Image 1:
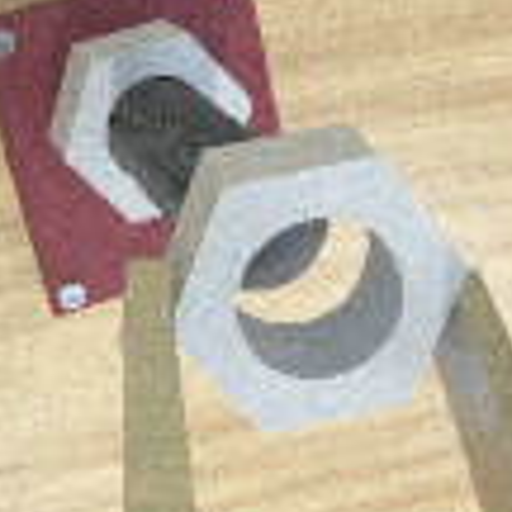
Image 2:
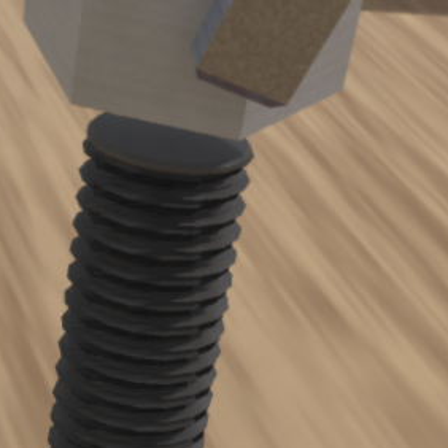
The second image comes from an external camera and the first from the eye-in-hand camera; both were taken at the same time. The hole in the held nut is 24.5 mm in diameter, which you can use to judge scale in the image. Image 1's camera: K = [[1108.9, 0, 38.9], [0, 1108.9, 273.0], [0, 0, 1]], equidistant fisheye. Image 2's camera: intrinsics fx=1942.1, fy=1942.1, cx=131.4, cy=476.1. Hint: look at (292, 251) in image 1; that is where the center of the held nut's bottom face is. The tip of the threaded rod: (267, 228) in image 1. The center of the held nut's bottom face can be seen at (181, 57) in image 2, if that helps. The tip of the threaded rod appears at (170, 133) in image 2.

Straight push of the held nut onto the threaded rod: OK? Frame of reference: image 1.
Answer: Not yet. Tilt the held nut's rear end 10 deg to the right, pivoting on its leading end. Then slide it straight on.
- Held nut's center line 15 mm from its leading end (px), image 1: (313, 286)
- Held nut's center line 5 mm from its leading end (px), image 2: (186, 23)
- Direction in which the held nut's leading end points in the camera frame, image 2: [-0.13, 0.76, 0.64]
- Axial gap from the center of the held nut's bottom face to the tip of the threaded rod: 10.9 mm
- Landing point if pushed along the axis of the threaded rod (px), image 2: (170, 133)
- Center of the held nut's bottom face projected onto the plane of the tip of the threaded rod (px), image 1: (267, 228)
